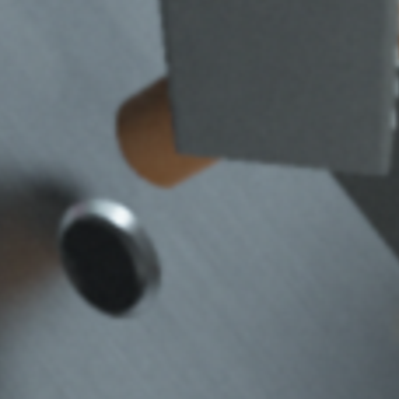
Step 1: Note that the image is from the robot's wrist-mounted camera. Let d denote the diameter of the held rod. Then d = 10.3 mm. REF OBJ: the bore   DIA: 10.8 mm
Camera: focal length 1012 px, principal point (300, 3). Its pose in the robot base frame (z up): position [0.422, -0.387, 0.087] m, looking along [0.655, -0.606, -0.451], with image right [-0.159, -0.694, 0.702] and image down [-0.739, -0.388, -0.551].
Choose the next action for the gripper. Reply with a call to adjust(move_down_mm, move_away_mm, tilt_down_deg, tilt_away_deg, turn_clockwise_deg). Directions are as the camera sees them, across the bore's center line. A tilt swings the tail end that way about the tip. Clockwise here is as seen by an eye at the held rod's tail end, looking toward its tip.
adjust(7.1, -5.9, -6, -3, 0)

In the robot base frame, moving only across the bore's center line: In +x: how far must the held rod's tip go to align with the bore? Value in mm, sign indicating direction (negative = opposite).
-9.2

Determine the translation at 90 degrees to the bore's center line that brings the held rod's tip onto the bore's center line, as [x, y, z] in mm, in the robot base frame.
[-9.2, -0.7, 0.0]

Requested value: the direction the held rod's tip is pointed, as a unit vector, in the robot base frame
[0.03, 0.11, -0.99]

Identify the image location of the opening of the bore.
(111, 257)

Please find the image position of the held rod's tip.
(144, 146)

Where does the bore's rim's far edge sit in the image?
(139, 234)

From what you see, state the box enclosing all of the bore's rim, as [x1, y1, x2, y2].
[66, 209, 153, 309]

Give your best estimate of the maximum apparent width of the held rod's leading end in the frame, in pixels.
79 px

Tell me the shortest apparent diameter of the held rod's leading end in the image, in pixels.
46 px

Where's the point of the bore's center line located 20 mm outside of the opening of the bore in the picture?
(245, 162)

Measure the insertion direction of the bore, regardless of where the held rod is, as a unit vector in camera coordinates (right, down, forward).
[-0.70, 0.55, 0.45]

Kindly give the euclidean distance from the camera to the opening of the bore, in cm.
10.7 cm

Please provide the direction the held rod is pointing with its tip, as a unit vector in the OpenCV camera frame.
[-0.78, 0.48, 0.41]

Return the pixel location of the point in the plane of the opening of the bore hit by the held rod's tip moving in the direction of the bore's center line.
(103, 178)

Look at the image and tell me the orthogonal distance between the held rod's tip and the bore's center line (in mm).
9.2 mm
